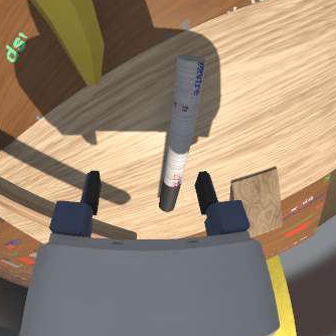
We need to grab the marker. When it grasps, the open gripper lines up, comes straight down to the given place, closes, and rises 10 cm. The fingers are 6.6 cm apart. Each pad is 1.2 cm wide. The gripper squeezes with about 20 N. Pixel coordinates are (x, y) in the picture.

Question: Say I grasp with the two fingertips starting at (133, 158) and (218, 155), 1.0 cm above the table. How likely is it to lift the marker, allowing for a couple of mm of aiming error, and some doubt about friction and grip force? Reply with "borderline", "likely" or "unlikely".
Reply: borderline
